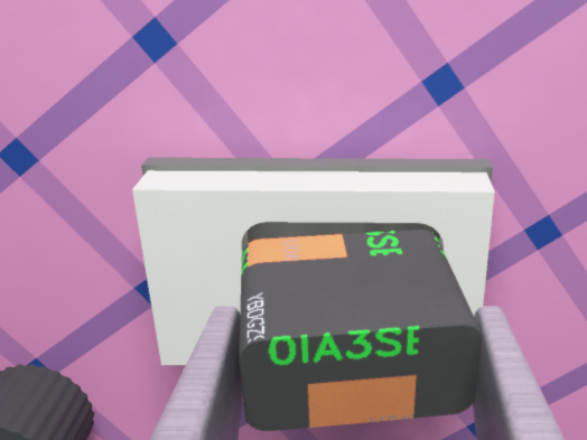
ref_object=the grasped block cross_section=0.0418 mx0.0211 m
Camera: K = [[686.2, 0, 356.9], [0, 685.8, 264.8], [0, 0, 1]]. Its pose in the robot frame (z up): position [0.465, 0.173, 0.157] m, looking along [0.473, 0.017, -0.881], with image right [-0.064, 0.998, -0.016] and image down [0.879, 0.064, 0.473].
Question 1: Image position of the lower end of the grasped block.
(342, 276)
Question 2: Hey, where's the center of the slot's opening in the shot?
(342, 272)
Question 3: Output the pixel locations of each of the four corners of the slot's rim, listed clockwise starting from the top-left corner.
(239, 221), (445, 222), (438, 319), (247, 317)
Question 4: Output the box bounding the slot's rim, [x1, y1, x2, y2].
[239, 221, 445, 319]
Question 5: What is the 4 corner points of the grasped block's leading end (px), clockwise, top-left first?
(239, 239), (440, 227), (433, 309), (248, 323)
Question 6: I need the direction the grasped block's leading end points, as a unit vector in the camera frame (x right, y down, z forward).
[-0.13, -0.52, 0.84]
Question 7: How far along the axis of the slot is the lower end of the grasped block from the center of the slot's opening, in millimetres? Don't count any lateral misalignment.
10.7 mm
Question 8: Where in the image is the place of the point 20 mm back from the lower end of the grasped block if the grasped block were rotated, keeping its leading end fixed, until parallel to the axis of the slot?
(338, 327)
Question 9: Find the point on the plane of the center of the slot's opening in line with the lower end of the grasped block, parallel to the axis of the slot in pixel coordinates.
(343, 253)
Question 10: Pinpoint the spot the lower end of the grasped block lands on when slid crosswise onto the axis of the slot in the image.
(340, 295)
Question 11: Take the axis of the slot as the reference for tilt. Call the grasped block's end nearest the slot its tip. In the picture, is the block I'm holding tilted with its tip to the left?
Yes
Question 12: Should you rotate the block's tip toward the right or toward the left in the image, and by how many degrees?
Toward the right, 9°
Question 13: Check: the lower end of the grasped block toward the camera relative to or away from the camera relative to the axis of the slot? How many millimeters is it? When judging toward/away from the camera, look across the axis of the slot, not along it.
Toward, 4.8 mm
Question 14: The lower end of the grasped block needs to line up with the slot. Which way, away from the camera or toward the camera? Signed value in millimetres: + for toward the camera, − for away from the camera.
-4.8
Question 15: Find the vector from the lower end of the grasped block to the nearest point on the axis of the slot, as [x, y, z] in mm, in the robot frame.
[4.8, 0.0, 0.0]
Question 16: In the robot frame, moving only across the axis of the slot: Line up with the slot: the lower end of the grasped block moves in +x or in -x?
+x
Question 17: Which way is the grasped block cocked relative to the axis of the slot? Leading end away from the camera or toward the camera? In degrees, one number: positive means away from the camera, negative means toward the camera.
-3
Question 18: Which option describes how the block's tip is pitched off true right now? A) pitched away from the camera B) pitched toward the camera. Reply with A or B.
B
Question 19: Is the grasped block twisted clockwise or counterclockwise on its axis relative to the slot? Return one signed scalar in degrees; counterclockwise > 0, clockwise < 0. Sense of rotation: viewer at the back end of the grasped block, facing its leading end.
0
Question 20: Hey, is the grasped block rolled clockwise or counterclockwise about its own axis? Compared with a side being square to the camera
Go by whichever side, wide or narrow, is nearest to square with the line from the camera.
Clockwise
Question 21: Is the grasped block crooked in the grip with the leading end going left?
Yes
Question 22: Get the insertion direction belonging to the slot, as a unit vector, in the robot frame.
[0.00, 0.00, -1.00]
